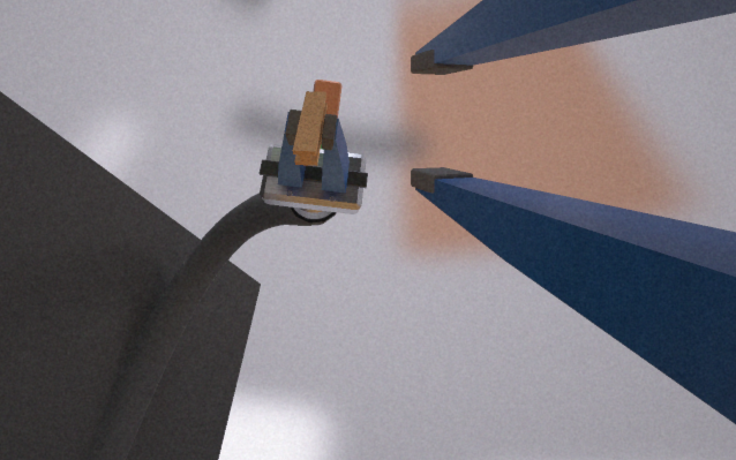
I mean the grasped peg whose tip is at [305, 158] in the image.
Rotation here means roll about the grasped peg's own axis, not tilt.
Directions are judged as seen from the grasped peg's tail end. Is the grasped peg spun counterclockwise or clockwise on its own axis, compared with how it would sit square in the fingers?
clockwise
